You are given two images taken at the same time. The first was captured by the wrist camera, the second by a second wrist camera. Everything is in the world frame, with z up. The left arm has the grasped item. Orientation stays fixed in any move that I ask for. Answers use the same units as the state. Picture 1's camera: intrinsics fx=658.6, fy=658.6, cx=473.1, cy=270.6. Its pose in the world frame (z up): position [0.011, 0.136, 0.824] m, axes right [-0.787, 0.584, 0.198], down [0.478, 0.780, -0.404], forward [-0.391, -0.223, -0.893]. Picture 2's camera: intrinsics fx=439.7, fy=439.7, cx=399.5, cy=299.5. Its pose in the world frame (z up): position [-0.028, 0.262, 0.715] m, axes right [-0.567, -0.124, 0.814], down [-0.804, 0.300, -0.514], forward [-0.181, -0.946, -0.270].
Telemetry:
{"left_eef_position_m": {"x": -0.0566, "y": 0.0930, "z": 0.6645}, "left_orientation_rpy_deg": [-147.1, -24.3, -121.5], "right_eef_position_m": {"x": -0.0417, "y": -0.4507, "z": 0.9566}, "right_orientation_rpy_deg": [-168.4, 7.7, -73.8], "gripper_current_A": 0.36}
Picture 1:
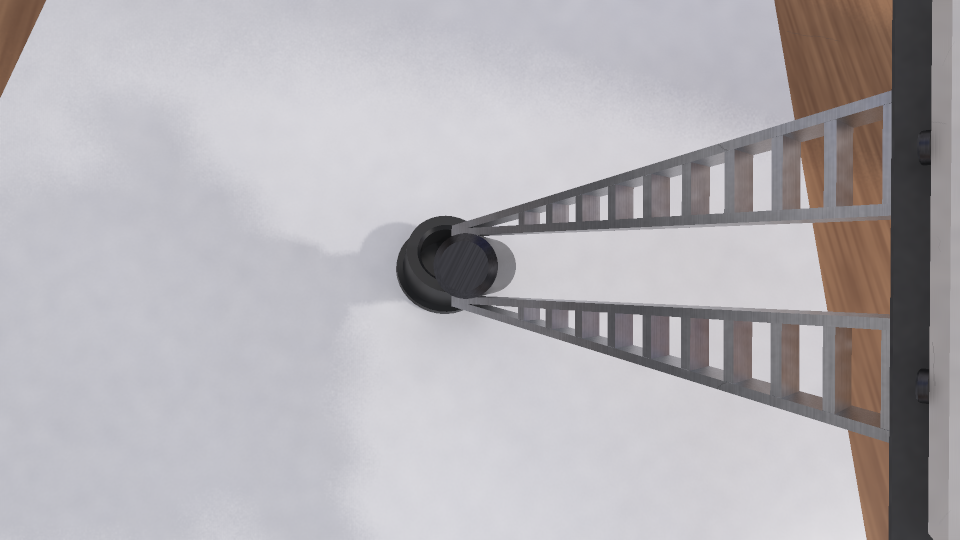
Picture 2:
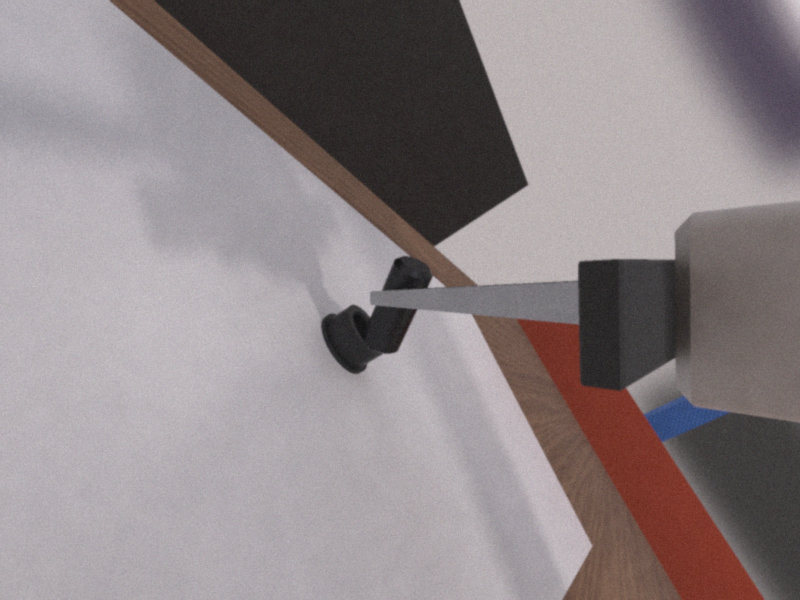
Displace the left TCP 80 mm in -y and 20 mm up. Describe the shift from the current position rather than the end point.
{"x": 0.0000, "y": -0.0800, "z": 0.0200}
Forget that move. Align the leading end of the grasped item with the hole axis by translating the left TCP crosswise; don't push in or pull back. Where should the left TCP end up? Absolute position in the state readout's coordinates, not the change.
{"x": -0.0506, "y": 0.0814, "z": 0.6645}
